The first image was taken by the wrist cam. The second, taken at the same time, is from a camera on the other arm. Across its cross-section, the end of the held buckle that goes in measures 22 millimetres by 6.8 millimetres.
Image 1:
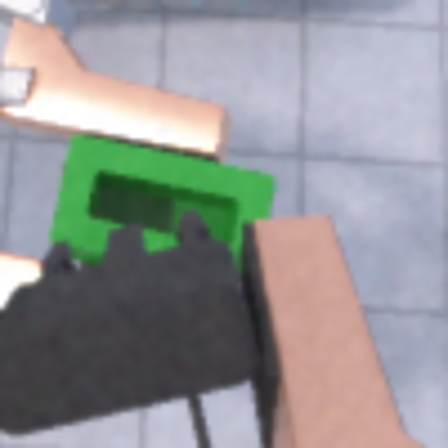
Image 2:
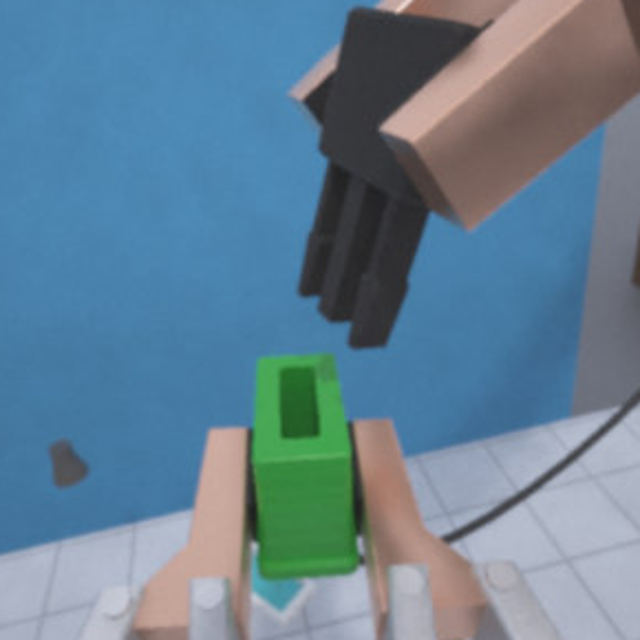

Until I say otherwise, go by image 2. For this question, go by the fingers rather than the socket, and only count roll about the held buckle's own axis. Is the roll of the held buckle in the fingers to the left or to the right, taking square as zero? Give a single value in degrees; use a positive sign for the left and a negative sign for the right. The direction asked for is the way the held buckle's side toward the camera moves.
-10
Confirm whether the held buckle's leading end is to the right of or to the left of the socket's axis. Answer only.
Right
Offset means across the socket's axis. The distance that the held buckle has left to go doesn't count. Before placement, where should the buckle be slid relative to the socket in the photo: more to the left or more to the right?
It should be slid more to the left.
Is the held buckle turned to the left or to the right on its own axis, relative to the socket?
Right
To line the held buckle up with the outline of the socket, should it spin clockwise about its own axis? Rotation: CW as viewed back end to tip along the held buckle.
Yes
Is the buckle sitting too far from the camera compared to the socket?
No
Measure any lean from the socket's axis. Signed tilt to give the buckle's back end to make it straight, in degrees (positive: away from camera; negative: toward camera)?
-2°
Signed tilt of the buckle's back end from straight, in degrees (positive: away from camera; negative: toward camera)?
+2°
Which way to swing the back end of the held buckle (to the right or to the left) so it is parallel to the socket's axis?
Left
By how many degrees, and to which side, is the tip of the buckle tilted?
15° to the left
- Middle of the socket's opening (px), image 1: x=163, y=208
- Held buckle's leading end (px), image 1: x=130, y=249
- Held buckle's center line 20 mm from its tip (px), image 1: x=126, y=289
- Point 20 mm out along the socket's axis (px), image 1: x=167, y=197
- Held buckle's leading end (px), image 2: x=338, y=317
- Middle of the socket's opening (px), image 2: x=298, y=399
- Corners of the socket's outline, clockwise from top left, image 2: x=279, y=367, x=313, y=365, x=321, y=437, x=280, y=440
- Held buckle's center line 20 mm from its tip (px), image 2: x=369, y=206
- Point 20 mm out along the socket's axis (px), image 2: x=293, y=308
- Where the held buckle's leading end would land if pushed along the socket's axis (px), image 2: x=340, y=407
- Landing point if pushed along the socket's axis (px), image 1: x=130, y=254
